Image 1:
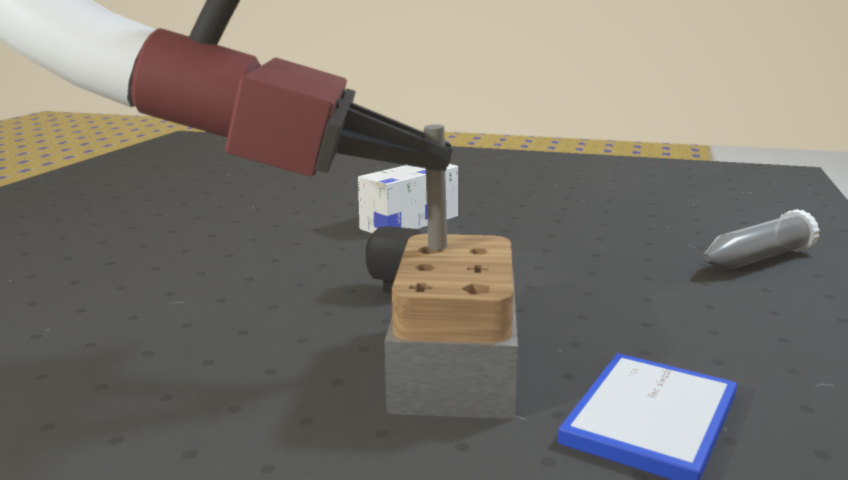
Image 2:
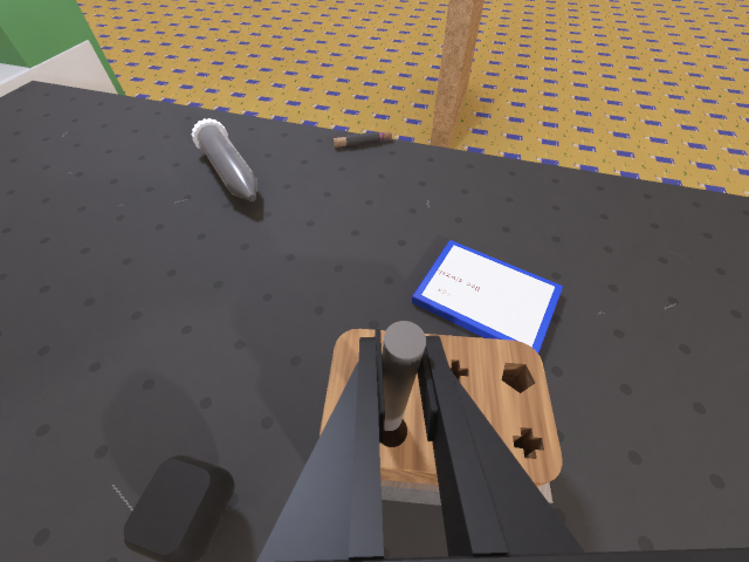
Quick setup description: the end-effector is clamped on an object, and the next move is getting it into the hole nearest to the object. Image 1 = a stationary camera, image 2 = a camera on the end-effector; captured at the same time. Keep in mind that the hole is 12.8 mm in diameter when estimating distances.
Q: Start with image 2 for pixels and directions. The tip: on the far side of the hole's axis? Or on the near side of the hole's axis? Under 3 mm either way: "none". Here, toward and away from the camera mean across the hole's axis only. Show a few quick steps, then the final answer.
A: Image 2: tip at [388, 417], hole at [391, 430]
Image 1: tip at [437, 246], hole at [429, 250]
Let g be the gap along the axis, d the offset away from image 2's camera, and s the offset to the right in image 2
s ≈ -1.7 mm
In image 2 it looks 4.7 mm out along the axis: 0.27 g + 0.96 d + 0.02 s = 4.7
In image 1 it looks 2.2 mm out along the axis: 0.94 g - 0.05 d - 0.34 s = 2.2
Solving: g = 2.0 mm, d = 4.4 mm
Answer: far side

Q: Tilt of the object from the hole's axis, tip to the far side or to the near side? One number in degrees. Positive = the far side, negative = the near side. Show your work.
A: Tip at [388, 417]
50 mm back along its center line: [399, 366]
If it were straight, that would be at [393, 362]
The difference has a component of 3.7 px to the near side
At about 3.17 px/mm, that's 3.7 / 3.17 = 1.2 mm
Its top leans asin(1.2 / 50) = 1° that way, so its tip points to the far side
Answer: 1
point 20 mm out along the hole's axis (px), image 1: [429, 215]
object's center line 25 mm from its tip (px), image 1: [436, 203]
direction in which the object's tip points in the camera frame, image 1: [0.03, 0.93, 0.36]
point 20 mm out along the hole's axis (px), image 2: [393, 413]
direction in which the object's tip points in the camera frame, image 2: [-0.03, 0.59, 0.81]
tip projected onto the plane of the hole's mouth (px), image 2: [388, 418]
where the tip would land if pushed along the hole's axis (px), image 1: [437, 249]

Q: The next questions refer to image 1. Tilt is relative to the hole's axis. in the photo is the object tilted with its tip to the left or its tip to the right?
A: right

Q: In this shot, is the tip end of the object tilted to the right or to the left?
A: It's tilted to the right.
